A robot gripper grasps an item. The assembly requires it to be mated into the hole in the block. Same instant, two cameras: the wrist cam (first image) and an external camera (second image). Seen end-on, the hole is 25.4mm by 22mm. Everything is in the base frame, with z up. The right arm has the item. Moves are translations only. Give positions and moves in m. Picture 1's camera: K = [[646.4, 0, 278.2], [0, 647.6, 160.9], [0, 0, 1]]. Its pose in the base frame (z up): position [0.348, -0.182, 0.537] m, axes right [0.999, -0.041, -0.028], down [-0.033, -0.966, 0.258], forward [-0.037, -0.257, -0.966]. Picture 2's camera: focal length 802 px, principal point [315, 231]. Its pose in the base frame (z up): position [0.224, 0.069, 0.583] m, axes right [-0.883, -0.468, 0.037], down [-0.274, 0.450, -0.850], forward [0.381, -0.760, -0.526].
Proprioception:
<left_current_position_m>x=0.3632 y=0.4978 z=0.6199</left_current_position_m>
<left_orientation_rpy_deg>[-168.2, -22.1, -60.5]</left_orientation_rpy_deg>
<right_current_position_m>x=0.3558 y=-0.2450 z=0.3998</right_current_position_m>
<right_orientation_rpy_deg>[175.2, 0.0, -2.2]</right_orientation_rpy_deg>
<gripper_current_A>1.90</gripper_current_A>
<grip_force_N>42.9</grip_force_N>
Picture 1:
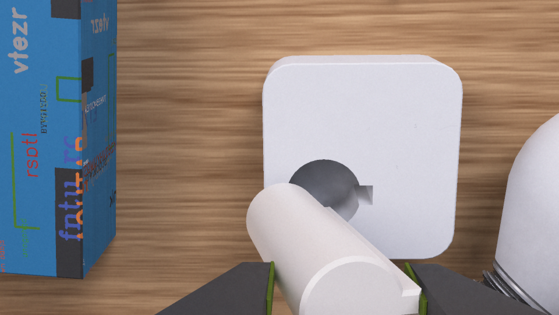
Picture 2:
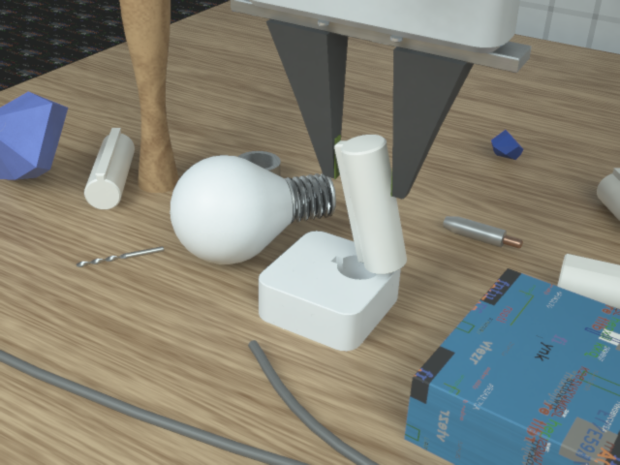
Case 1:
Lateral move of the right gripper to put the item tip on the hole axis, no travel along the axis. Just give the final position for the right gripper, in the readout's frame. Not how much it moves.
x=0.3682 y=-0.2395 z=0.3998
